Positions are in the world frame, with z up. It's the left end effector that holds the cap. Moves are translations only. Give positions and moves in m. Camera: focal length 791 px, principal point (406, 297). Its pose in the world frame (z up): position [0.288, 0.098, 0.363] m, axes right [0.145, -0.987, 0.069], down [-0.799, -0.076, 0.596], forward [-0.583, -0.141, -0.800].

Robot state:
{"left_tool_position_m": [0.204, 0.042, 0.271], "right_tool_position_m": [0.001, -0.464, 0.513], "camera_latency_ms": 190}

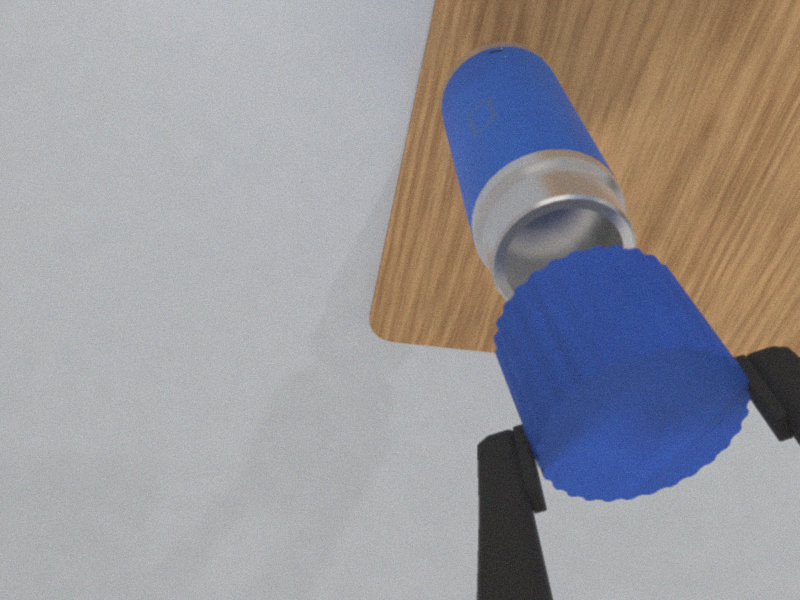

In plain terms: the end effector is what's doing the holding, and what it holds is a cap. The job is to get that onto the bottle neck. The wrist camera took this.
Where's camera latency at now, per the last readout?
190 ms
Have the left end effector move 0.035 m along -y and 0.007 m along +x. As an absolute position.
[0.211, 0.007, 0.271]
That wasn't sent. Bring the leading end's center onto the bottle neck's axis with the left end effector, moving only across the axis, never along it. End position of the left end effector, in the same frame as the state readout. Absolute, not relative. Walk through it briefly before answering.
Now at [0.204, 0.042, 0.271]
Move by [0.002, 0.000, 0.000]
x: 0.204 + 0.002 = 0.206
y: 0.042 + 0.000 = 0.042
z: 0.271 + 0.000 = 0.271
Answer: [0.206, 0.042, 0.271]
